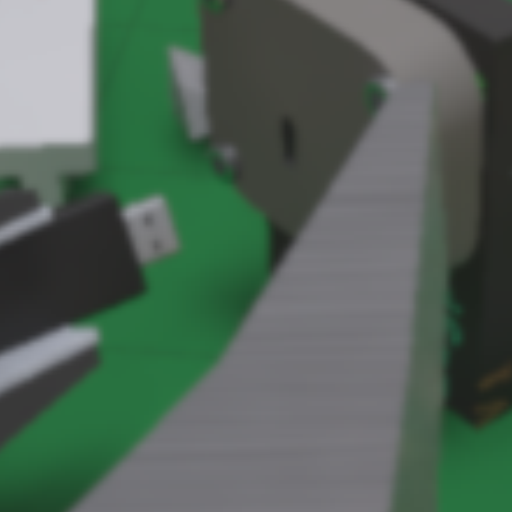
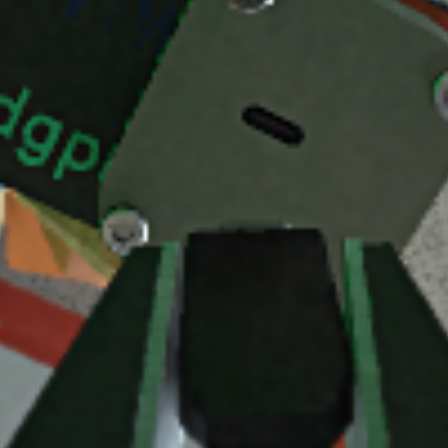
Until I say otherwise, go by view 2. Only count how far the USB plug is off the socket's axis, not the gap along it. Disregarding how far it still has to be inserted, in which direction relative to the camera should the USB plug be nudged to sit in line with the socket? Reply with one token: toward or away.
toward
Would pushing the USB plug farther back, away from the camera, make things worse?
Yes
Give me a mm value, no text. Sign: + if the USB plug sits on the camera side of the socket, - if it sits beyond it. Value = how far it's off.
-4.6
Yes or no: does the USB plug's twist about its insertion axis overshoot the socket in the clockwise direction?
No
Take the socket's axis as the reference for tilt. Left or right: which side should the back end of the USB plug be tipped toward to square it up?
Left
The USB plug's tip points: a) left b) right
a
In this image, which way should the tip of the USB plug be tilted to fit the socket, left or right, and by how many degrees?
Right, 2 degrees
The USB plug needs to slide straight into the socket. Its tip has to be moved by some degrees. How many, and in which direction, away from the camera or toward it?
2 degrees, toward the camera.
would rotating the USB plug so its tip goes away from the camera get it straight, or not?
no
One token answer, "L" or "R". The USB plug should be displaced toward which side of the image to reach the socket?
R
